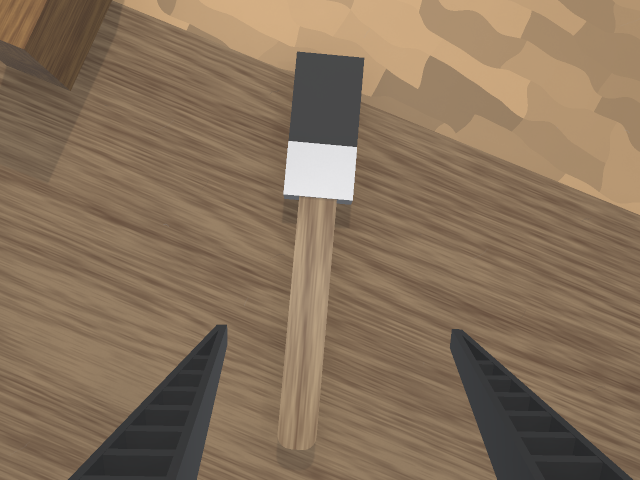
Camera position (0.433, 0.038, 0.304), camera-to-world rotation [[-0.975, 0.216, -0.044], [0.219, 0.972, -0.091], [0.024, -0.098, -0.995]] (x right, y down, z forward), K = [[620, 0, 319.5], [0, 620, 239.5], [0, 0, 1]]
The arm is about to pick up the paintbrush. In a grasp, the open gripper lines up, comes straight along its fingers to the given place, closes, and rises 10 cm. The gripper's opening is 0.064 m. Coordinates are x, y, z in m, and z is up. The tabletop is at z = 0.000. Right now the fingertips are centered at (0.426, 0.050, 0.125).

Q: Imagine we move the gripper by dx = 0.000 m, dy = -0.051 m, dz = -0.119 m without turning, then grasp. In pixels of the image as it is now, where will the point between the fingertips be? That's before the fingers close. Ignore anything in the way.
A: (303, 218)

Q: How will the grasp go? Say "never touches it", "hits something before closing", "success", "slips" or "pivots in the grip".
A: success

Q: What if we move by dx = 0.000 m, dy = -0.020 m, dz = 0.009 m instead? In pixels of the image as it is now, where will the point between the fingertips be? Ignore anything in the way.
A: (324, 267)

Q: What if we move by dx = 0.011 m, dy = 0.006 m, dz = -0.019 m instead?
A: (306, 360)
